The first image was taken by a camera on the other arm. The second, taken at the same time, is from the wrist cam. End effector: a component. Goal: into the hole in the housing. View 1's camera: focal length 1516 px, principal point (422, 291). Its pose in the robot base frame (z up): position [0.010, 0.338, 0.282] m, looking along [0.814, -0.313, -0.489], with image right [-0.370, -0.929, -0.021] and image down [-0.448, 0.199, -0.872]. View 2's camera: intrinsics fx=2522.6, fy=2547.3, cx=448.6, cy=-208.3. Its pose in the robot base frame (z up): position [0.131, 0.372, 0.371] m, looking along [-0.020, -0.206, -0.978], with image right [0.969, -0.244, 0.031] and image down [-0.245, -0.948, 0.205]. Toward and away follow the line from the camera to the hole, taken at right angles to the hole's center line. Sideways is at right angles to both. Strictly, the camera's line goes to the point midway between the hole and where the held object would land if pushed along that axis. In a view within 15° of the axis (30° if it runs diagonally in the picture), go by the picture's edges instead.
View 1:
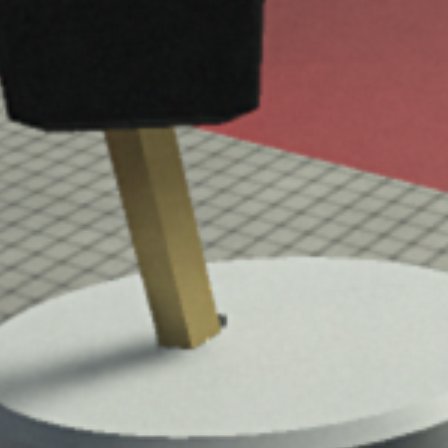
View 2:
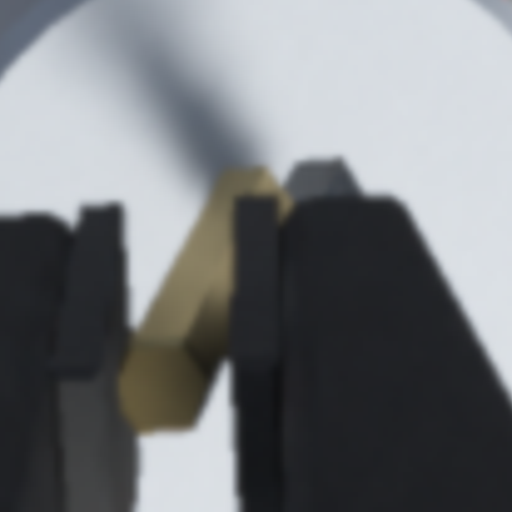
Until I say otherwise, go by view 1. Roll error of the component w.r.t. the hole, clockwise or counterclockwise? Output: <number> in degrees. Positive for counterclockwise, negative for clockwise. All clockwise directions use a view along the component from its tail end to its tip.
+5
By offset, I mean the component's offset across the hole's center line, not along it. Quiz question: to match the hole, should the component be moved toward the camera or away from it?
Away from it
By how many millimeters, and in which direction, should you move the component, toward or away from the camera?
4.5 mm away from the camera
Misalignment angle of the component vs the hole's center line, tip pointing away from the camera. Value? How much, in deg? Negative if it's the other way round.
+17
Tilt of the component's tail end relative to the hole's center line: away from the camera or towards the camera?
towards
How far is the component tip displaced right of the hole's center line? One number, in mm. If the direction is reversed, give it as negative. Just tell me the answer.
-0.5
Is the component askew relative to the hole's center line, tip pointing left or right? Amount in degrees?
right, 7 degrees
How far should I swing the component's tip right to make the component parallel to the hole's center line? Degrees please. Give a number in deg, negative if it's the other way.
-7
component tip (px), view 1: (189, 332)
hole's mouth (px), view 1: (194, 323)
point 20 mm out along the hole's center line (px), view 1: (172, 74)
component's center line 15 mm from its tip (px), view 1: (147, 164)
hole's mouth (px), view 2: (319, 197)
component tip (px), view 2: (249, 204)
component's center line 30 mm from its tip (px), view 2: (172, 364)
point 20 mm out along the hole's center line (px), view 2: (389, 328)
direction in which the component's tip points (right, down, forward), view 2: [0.05, -0.11, 0.99]
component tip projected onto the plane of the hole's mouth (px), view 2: (247, 199)
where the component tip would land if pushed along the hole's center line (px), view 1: (190, 341)
